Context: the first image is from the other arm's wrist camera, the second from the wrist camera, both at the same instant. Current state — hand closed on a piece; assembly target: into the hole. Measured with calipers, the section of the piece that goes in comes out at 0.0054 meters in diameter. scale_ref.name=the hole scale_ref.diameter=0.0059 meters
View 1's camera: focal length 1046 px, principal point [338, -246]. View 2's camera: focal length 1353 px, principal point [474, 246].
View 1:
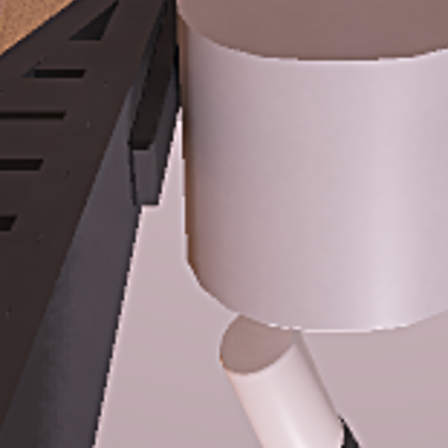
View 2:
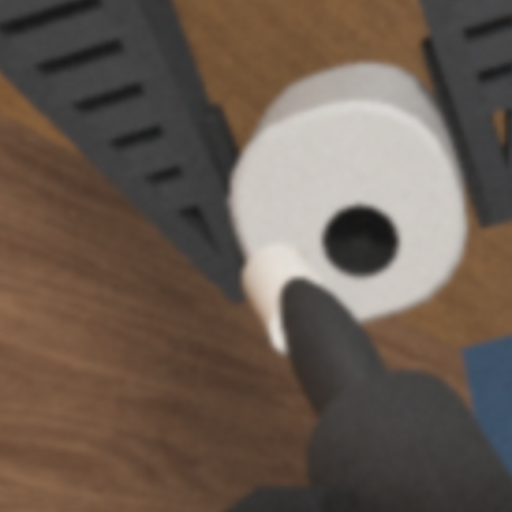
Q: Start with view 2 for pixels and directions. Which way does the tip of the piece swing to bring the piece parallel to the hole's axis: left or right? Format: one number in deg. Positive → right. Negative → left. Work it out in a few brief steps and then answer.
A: Tip at [276, 276]
30 mm back along its center line: [392, 450]
If it were straight, that would be at [215, 454]
The difference has a component of 170.3 px right
At about 17.44 px/mm, that's 170.3 / 17.44 = 9.8 mm
Its tail end leans asin(9.8 / 30) = 19° that way, so its tip points left
So: 19
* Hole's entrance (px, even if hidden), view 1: [343, 201]
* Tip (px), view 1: [256, 337]
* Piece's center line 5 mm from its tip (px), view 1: [281, 389]
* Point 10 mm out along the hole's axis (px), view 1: [343, 330]
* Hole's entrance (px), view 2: [360, 241]
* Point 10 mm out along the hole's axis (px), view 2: [353, 282]
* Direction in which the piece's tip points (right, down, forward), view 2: [-0.35, -0.32, 0.88]
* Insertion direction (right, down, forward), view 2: [-0.02, -0.32, 0.95]
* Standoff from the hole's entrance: 8.9 mm
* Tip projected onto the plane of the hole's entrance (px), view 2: [288, 240]
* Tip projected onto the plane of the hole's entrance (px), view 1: [254, 220]
